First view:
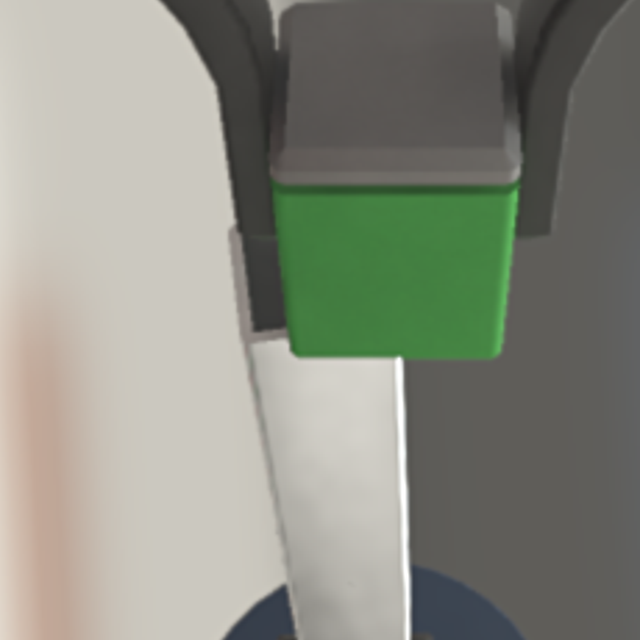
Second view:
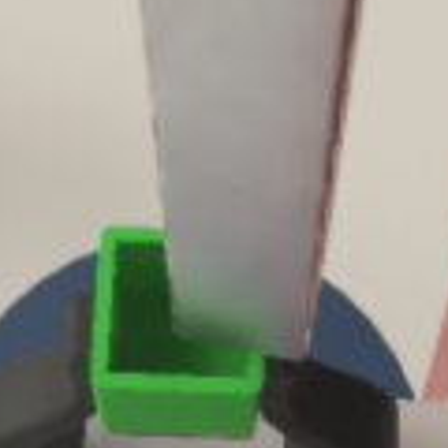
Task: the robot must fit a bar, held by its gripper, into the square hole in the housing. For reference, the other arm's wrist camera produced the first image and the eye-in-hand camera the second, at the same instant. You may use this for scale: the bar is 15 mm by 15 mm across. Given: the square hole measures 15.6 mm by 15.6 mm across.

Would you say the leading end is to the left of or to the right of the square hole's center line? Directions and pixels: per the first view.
Left
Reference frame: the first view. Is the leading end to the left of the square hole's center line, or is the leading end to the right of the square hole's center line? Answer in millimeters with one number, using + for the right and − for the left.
-8
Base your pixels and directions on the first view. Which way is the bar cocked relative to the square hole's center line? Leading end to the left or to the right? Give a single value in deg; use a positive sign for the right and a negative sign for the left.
-1
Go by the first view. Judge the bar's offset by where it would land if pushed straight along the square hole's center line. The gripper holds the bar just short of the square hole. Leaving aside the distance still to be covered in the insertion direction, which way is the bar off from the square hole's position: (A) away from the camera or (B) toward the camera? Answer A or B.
A
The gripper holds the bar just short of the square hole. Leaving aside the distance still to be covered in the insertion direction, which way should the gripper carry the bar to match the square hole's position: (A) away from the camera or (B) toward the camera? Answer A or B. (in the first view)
B
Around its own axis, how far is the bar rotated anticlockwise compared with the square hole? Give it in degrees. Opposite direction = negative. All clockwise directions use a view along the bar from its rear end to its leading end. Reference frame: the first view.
-9
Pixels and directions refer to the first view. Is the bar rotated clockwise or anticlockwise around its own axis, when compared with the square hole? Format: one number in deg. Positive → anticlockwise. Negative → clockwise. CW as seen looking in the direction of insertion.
-9
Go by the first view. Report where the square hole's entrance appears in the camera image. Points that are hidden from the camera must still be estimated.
(395, 277)
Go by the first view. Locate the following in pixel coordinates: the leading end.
(312, 272)
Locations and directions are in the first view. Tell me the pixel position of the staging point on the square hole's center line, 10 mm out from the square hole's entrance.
(395, 342)
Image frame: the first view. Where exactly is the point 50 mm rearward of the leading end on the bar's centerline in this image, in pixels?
(340, 529)
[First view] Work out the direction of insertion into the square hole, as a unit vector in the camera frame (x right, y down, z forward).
[0.00, -0.56, -0.83]
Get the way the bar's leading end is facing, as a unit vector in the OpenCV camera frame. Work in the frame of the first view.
[-0.02, -0.56, -0.83]
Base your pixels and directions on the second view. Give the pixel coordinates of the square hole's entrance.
(180, 308)
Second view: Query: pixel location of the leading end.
(251, 286)
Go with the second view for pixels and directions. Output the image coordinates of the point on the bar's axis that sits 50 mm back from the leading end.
(257, 113)
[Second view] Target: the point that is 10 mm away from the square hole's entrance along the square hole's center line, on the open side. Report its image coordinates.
(179, 281)
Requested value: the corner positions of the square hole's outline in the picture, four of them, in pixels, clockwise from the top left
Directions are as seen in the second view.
(115, 239), (251, 245), (246, 378), (106, 372)
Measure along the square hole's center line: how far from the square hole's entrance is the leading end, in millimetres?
2 mm
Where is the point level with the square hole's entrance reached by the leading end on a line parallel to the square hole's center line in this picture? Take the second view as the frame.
(251, 291)
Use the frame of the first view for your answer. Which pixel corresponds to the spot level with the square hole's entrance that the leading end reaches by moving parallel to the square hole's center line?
(310, 258)
